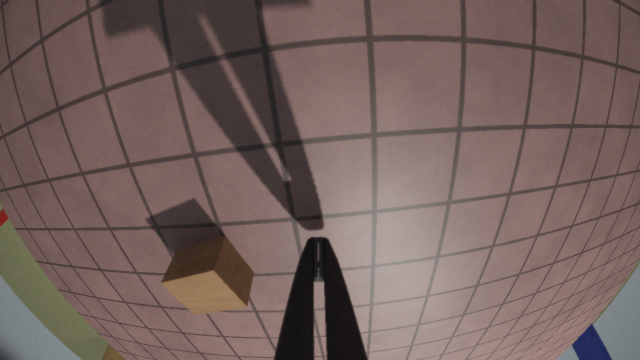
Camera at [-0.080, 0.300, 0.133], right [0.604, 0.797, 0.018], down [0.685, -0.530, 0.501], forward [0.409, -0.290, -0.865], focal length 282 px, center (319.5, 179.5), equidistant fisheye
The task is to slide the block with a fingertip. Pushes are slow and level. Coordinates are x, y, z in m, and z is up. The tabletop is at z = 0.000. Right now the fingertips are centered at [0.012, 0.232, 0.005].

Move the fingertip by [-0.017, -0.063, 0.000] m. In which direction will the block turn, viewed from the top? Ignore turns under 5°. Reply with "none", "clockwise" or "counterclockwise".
none

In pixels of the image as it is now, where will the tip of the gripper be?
[229, 264]

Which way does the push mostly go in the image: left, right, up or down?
left

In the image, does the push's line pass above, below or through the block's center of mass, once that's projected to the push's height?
Through it
